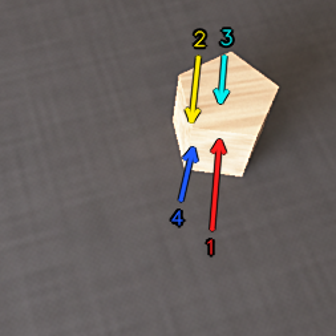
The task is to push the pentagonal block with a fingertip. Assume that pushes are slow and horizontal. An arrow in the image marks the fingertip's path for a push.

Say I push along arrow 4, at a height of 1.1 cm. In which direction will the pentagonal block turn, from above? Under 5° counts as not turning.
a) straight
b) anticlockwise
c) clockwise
c
